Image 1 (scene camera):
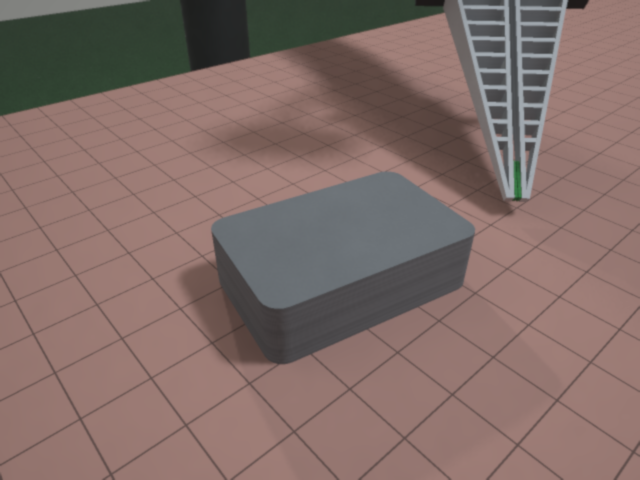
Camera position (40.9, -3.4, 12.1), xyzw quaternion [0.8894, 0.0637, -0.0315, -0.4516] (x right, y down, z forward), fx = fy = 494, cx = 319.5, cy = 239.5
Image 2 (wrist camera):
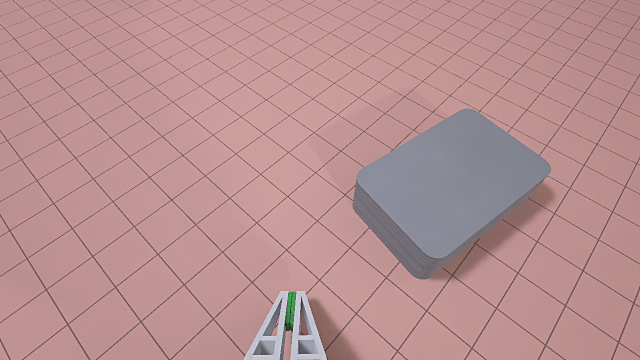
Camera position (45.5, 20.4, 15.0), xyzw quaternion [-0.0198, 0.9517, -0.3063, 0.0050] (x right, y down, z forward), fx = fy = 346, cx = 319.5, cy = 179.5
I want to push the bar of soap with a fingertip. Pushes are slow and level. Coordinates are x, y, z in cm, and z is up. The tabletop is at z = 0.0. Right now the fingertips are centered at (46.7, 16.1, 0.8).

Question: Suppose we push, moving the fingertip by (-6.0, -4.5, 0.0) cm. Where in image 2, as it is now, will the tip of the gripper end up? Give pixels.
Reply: (426, 206)

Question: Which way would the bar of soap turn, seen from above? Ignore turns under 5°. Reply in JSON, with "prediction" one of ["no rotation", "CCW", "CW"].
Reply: {"prediction": "no rotation"}
